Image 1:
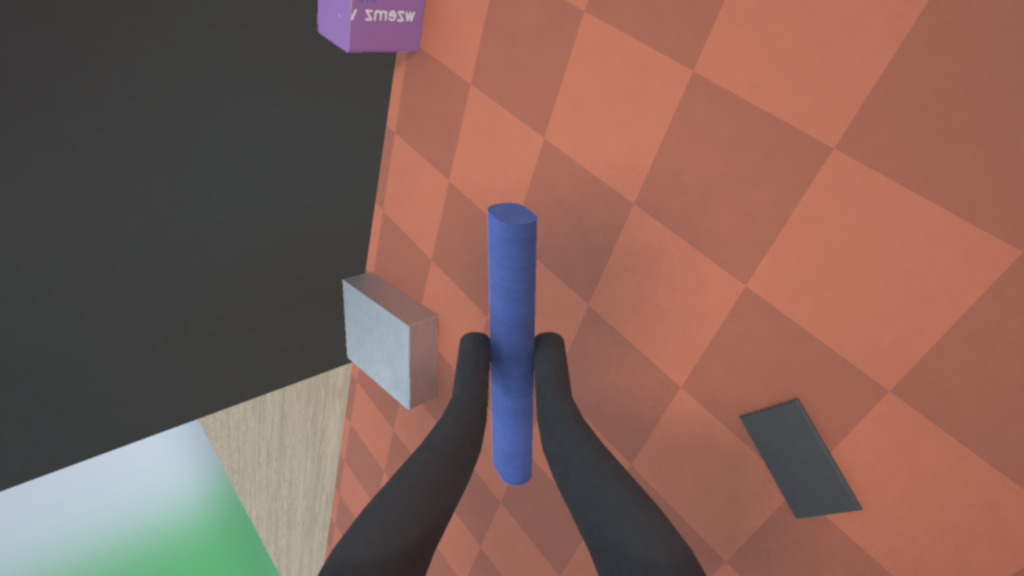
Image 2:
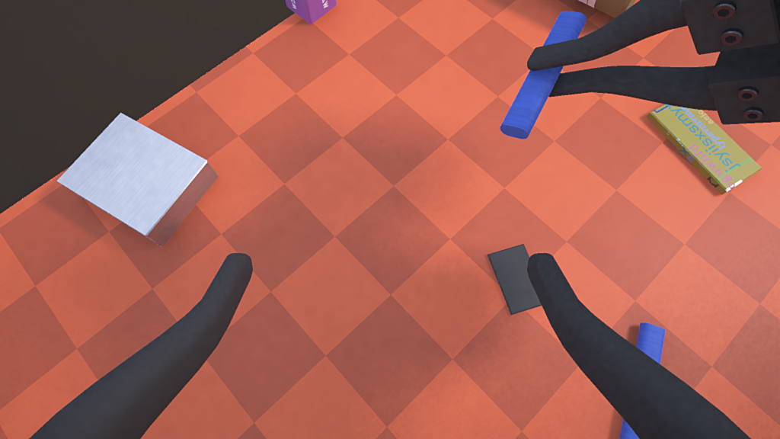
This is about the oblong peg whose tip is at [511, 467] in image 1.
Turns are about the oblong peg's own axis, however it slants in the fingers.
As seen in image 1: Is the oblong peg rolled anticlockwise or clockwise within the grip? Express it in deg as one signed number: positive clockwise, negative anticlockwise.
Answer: -24
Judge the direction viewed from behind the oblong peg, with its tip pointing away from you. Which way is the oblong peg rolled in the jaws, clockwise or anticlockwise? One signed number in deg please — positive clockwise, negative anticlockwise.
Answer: -24
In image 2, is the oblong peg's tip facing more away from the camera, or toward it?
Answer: Toward
